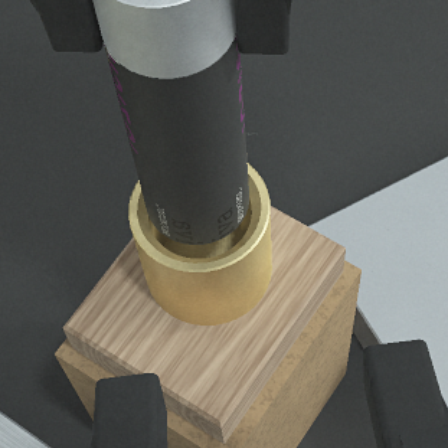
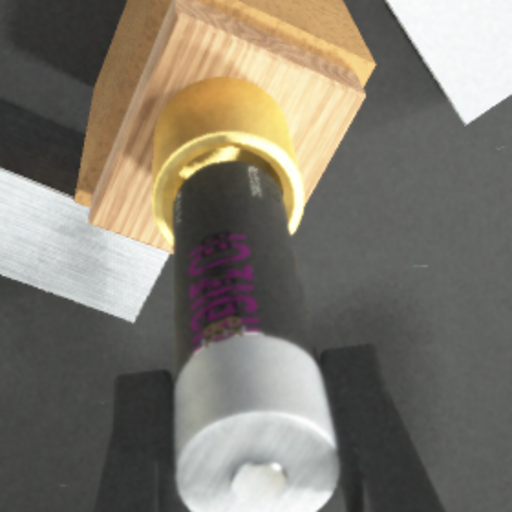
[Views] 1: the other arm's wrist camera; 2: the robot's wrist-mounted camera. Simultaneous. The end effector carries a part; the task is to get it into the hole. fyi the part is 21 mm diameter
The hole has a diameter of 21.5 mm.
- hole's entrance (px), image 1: (199, 207)
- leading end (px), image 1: (197, 199)
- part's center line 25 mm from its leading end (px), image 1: (186, 129)
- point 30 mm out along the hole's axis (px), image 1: (185, 123)
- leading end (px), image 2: (228, 210)
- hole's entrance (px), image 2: (228, 204)
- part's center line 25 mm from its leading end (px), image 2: (236, 283)
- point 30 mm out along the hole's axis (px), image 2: (238, 291)
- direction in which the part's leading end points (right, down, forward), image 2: [-0.06, -0.60, 0.80]
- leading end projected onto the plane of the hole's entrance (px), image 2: (228, 203)
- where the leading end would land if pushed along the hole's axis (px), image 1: (198, 206)

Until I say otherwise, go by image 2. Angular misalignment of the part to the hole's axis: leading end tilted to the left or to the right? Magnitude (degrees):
0°
